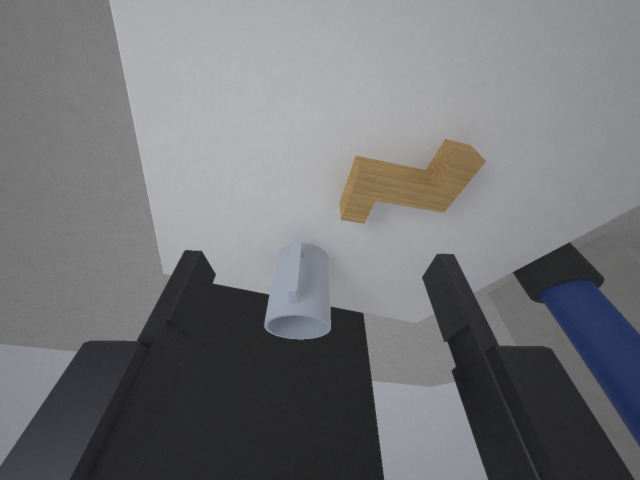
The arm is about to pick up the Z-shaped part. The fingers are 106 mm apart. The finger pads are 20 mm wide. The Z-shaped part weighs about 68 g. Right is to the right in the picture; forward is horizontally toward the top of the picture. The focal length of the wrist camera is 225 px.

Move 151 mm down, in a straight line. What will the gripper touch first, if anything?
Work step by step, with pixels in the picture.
Path of the gripper's tip: [319, 264] to [321, 132]
Height above the table: 133 mm to -18 mm
After 134 mm, a finger hits the table at [379, 151].
Answer: The table

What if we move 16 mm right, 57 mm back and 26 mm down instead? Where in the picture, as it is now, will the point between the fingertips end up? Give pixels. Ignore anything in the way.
[340, 280]

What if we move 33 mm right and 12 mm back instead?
[381, 278]
